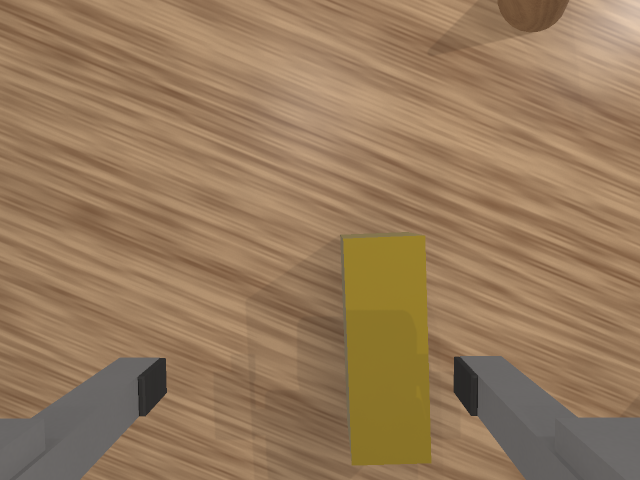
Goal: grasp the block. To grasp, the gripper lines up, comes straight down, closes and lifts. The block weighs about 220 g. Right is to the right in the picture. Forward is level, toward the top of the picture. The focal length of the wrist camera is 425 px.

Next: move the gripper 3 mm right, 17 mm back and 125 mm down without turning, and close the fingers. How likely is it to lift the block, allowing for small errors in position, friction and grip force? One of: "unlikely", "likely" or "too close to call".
unlikely

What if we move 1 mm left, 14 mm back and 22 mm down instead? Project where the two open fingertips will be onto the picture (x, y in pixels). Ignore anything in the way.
[189, 391] and [432, 390]

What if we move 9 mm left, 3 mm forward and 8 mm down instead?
[147, 355] and [417, 354]
